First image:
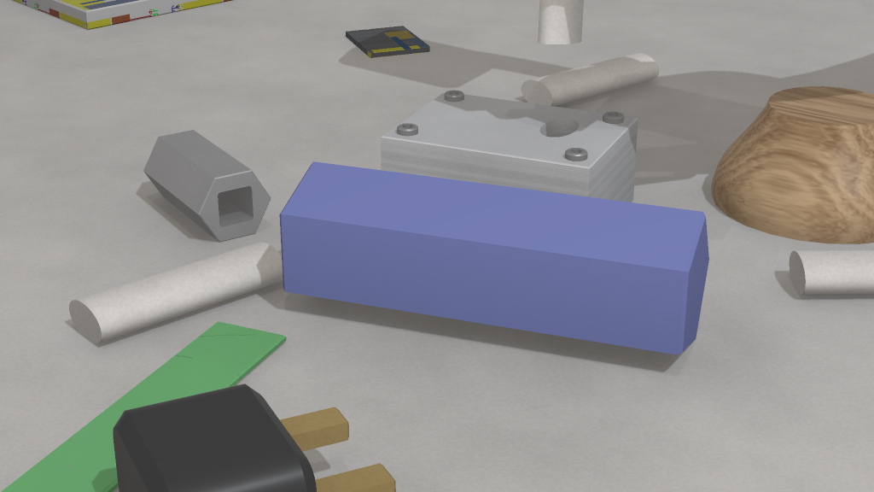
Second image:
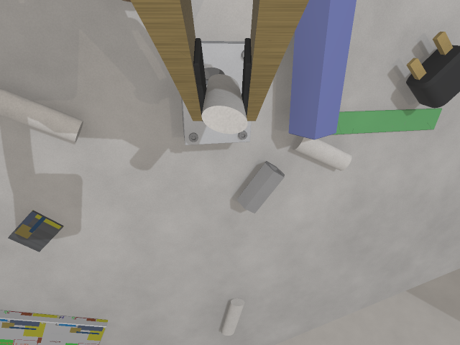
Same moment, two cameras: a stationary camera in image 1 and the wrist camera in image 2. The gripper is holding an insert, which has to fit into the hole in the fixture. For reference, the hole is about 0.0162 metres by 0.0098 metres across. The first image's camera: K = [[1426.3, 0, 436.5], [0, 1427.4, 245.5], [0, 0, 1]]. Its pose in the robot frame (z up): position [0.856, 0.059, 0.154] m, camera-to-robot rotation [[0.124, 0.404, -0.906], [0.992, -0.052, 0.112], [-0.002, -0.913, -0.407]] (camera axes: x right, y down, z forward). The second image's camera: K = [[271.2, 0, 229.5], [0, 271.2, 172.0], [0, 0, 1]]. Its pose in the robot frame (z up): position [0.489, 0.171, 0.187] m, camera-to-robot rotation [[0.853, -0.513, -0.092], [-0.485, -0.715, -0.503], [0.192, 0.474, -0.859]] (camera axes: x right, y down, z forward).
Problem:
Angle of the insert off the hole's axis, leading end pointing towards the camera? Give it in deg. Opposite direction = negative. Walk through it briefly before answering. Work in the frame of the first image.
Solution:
If it were straight, the insert would be seen about 74° from end-on
It's seen about 84° from end-on
Its back end leans 84 - 74 = 10° further from the camera, so its leading end points nearer to the camera
Answer: +10
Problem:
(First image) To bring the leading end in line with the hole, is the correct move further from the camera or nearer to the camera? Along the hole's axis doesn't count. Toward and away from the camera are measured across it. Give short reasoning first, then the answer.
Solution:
Leading end at [559, 41], hole at [559, 127]
Gap along the axis ≈ 24.9 mm
Pushed straight in, it lands at [556, 131]
Its miss has a component of 3.4 px nearer to the camera
Scale that way ≈ 1.22 px/mm
Offset = 3.4 / 1.22 = 2.8 mm
Answer: further
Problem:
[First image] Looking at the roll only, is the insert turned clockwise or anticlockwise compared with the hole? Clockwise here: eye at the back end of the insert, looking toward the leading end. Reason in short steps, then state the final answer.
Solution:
Across its leading end, its midline runs from [545, 40] to [574, 43]
Matched to the hole, that would run from [543, 40] to [576, 43]
So it's rolled about 13° clockwise
Answer: clockwise
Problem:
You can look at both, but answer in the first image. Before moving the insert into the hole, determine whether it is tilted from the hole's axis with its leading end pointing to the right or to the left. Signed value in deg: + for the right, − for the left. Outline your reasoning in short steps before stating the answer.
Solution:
Leading end at [559, 41]
10 mm back along its center line: [561, 3]
If it were straight, that would be at [561, 4]
The difference has a component of 0.7 px to the right
At about 3.83 px/mm, that's 0.7 / 3.83 = 0.2 mm
Its back end leans asin(0.2 / 10) = 1° that way, so its leading end points to the left
Answer: -1
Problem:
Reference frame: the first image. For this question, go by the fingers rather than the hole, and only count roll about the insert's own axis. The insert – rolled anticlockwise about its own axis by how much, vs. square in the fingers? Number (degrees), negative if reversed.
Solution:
-15
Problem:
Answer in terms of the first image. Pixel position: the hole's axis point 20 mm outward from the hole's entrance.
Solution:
[562, 56]
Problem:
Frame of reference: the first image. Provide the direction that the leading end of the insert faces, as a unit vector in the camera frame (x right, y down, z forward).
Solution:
[-0.03, 0.97, 0.25]
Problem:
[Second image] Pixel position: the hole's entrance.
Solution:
[211, 76]
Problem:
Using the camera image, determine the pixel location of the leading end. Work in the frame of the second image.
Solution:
[223, 84]
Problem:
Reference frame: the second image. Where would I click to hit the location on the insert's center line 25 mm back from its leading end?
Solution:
[224, 98]
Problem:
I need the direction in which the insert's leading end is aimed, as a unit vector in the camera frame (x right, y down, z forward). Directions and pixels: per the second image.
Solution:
[-0.03, -0.51, 0.86]
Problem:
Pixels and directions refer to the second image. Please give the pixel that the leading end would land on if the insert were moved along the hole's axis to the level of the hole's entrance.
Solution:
[216, 76]
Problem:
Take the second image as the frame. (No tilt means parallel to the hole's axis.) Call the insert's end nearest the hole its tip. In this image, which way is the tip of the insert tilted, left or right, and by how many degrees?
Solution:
Right, 9 degrees
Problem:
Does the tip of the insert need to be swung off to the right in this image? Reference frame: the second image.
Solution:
No.
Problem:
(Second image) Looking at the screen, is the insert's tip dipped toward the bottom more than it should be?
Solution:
No
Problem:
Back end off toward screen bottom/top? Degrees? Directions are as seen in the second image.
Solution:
Toward screen bottom, 2°
